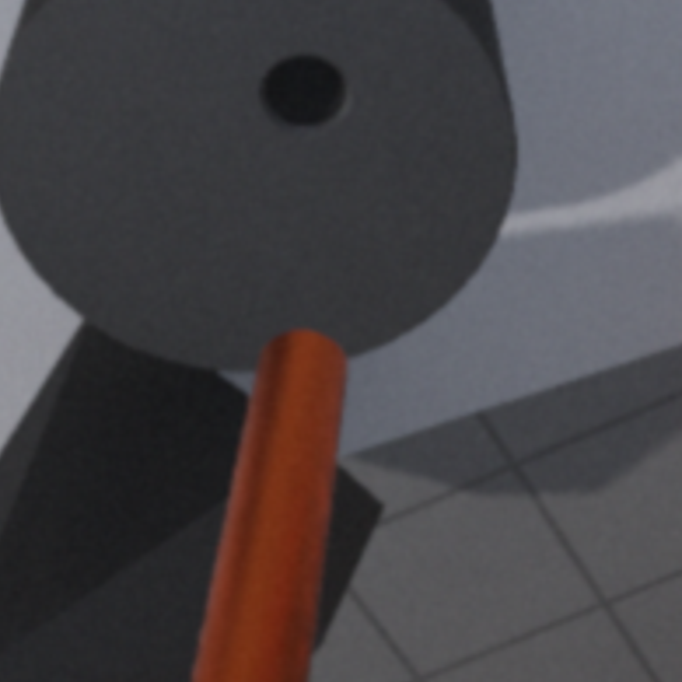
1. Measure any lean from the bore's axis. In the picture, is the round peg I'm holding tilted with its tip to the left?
No
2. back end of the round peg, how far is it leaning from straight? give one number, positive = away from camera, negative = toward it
-3°
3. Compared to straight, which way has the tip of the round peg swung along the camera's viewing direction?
Away from the camera
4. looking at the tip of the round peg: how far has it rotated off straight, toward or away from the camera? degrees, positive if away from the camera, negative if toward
+3°
